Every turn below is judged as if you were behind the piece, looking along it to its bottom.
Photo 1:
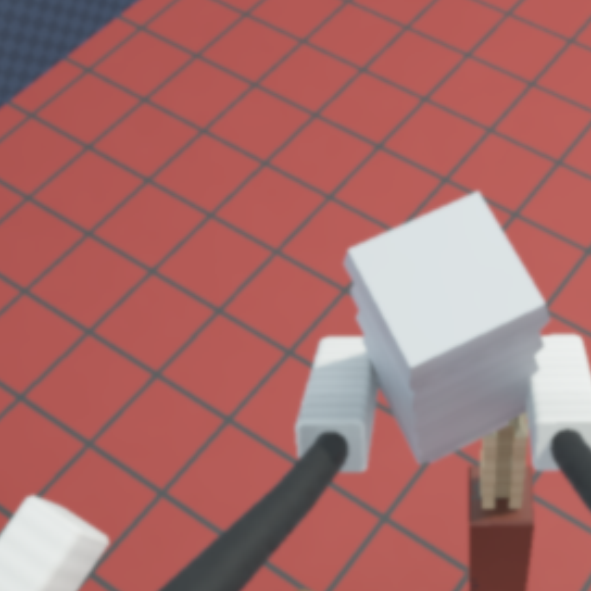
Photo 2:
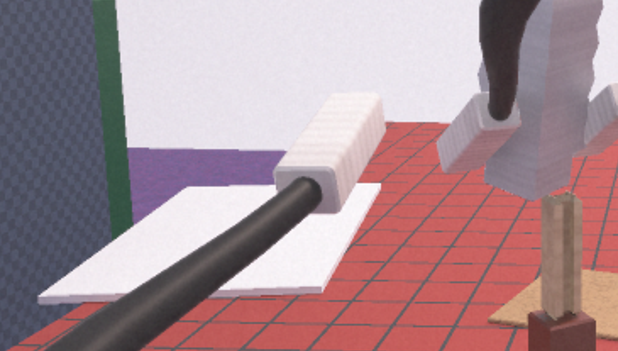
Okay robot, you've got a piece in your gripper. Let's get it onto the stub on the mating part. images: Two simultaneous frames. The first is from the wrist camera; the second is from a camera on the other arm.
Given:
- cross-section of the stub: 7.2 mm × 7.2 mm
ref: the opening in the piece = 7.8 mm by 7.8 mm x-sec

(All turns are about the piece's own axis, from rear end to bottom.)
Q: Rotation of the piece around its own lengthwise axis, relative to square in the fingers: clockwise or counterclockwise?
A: Counterclockwise

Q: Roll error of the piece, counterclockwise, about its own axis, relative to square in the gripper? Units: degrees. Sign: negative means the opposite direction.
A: 27
